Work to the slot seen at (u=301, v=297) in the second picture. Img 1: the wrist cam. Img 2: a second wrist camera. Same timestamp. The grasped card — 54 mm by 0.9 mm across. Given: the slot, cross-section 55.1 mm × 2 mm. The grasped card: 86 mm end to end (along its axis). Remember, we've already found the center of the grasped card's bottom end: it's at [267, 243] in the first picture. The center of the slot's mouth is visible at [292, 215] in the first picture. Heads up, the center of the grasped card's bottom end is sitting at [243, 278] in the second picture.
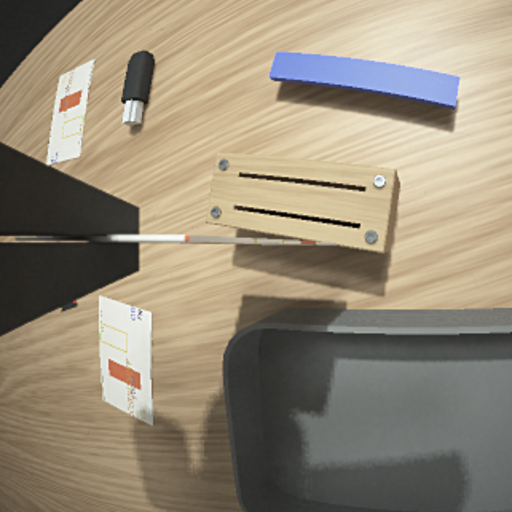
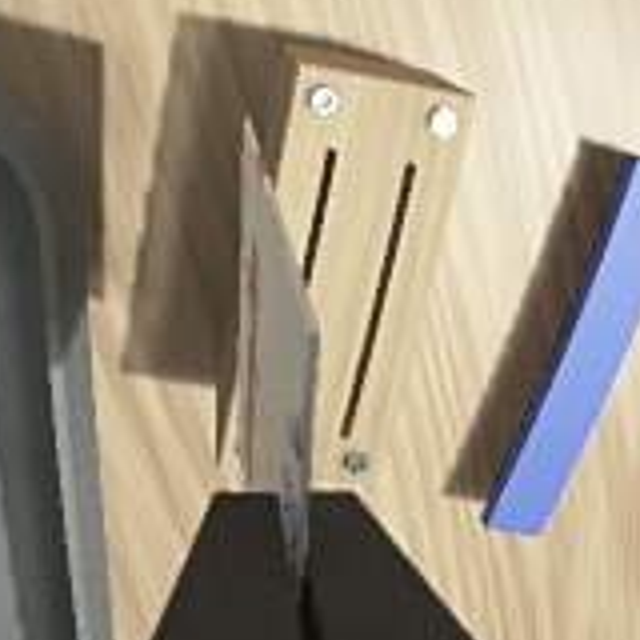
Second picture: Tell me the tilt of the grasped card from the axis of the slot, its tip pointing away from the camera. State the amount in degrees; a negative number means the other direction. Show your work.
Tip at [243, 278]
50 mm back along its center line: [263, 423]
If it were straight, that would be at [255, 425]
The difference has a component of 0.7 px closer to the camera
At about 7.46 px/mm, that's 0.7 / 7.46 = 0.1 mm
Its back end leans asin(0.1 / 50) = 0° that way
Final answer: 0
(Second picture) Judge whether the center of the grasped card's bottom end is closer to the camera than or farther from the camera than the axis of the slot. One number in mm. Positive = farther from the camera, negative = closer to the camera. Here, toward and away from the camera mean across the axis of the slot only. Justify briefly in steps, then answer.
The second picture: tip at [243, 278], slot at [301, 297]
The first picture: tip at [267, 243], slot at [292, 215]
Let g be the gap along the axis, d the offset away from the second picture's camera, and s the offset to the right in the second picture
s ≈ -9.4 mm
In the second picture it looks -5.5 mm out along the axis: 0.37 g + 0.92 d + 0.07 s = -5.5
In the first picture it looks 7.6 mm out along the axis: 0.35 g - 0.87 d + 0.35 s = 7.6
Solving: g = 9.0 mm, d = -8.9 mm
Final answer: -8.9
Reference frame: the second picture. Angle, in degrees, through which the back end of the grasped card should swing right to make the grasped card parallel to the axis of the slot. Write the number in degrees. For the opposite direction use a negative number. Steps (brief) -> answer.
Tip at [243, 278]
50 mm back along its center line: [263, 423]
If it were straight, that would be at [255, 425]
The difference has a component of 8.6 px right
At about 8.69 px/mm, that's 8.6 / 8.69 = 1.0 mm
Its back end leans asin(1.0 / 50) = 1° that way, so its tip points left
Final answer: -1
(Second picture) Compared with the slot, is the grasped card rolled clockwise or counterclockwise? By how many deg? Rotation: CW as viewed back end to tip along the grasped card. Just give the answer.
Counterclockwise, 9 degrees
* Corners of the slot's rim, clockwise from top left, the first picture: [234, 205], [359, 223], [358, 228], [234, 209]
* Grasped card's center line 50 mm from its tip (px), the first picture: [189, 241]
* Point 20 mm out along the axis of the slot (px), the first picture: [273, 212]
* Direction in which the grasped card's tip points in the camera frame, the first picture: [0.31, 0.02, 0.95]
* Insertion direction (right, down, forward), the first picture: [0.31, 0.00, 0.95]
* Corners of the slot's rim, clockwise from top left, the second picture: [326, 150], [337, 152], [276, 428], [266, 426]
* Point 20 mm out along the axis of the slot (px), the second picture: [312, 342]
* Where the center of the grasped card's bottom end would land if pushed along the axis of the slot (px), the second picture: [241, 260]
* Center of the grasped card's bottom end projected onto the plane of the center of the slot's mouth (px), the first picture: [276, 243]
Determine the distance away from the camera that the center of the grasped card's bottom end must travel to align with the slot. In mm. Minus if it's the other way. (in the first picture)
-6.1
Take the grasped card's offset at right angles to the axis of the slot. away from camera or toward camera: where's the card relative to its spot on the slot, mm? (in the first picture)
away from camera, 6.1 mm
